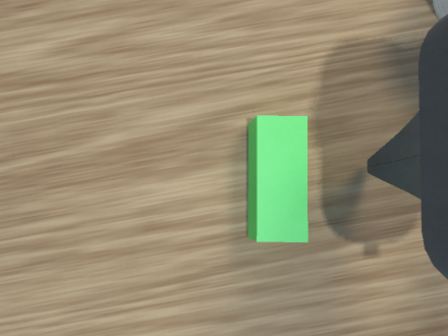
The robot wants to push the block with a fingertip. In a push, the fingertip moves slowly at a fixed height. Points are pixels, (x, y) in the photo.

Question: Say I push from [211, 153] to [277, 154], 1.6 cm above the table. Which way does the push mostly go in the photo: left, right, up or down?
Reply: right

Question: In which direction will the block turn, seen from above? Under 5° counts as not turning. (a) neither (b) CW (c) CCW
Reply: b
